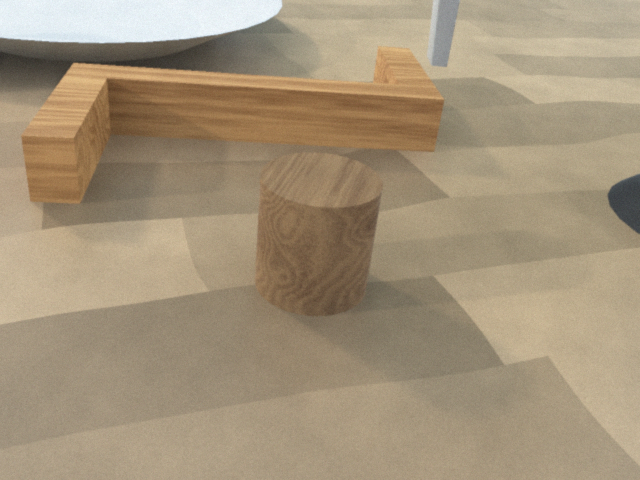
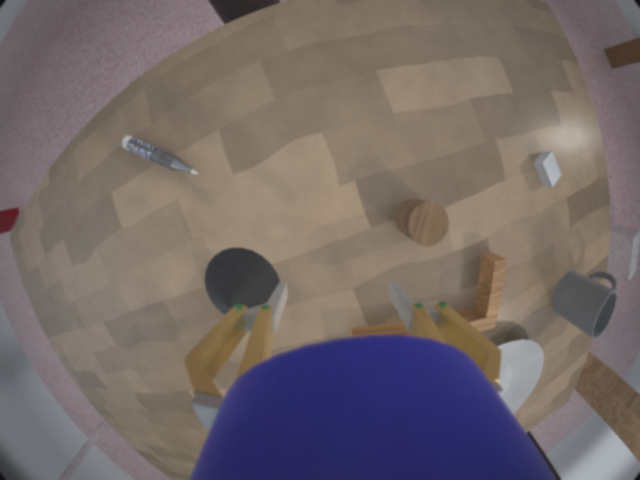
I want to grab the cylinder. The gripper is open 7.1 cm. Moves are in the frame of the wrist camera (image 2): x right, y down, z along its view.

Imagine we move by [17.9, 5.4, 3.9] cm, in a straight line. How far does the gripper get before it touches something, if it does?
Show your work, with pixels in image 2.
Path of the gripper's tip: [338, 289] to [499, 322]
Height above the table: 6.2 cm to 3.3 cm
Nothing is in the way.
Answer: All the way
